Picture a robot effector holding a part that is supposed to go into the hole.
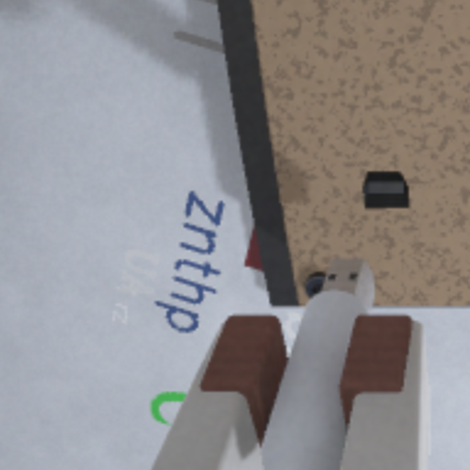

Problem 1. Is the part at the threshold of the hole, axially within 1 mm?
no
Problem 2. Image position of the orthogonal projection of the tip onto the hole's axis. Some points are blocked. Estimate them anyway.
(375, 227)
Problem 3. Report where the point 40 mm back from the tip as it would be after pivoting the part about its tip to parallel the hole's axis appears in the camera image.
(306, 440)
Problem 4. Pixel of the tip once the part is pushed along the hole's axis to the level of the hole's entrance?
(361, 236)
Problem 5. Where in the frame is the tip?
(350, 275)
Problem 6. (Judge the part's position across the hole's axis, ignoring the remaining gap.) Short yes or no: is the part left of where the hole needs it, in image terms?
Yes
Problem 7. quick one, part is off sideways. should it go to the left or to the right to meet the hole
to the right
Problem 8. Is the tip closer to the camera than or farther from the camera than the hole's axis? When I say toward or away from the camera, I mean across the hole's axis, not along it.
farther
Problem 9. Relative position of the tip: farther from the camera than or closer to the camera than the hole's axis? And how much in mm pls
farther, 10.8 mm
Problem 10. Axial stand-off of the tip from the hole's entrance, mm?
12.9 mm
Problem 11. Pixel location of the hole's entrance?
(385, 190)
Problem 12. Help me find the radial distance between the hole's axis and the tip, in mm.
11.0 mm
